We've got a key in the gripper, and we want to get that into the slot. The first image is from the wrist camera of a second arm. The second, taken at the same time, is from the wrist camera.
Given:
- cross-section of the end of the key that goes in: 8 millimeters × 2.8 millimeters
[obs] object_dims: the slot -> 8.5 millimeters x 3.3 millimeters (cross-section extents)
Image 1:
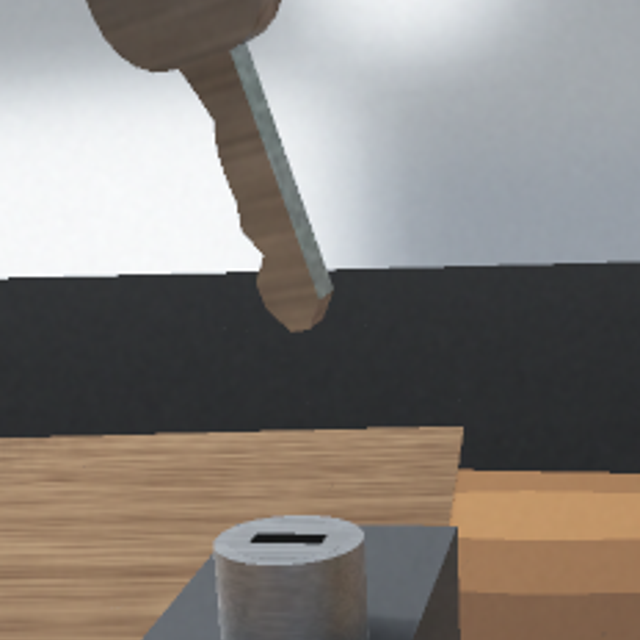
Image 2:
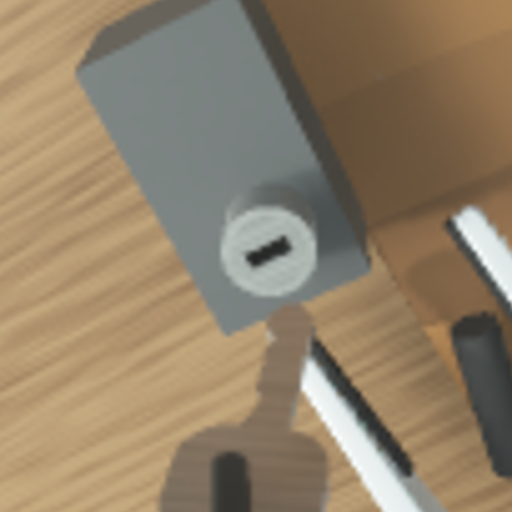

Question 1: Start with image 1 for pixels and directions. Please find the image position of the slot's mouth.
(288, 539)
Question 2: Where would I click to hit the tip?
(307, 325)
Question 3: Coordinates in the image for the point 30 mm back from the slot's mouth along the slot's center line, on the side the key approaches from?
(270, 275)
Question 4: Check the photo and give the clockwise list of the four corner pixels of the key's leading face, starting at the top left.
(291, 332), (305, 321), (322, 318), (308, 329)
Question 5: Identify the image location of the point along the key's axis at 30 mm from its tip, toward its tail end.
(205, 47)
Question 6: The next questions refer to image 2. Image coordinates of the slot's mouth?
(268, 252)
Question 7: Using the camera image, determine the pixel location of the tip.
(293, 310)
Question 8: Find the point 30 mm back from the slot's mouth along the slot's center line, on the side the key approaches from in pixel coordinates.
(265, 325)
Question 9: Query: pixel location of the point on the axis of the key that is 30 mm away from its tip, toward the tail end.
(259, 439)
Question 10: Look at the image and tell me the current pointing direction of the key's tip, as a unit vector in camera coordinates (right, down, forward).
[0.18, -0.69, 0.70]
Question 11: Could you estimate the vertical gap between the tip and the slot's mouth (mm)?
24.8 mm
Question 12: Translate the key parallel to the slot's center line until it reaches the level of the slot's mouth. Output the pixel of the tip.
(293, 251)
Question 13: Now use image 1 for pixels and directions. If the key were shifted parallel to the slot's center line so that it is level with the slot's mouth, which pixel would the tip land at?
(320, 544)
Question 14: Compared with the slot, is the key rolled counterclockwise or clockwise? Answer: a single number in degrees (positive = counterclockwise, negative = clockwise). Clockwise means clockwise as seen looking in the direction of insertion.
-24
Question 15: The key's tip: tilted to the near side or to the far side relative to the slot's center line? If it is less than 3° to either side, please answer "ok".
Far side
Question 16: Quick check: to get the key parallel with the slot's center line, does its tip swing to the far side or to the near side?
Near side
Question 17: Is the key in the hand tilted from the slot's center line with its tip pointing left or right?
Right
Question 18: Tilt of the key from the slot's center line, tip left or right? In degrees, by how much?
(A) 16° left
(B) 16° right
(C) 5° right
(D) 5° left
B
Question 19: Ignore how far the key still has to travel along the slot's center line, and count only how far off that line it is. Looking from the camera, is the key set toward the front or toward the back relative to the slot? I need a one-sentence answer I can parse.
It is set toward the front.
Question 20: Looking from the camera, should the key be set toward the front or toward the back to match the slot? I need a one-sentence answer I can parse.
It should be set toward the back.
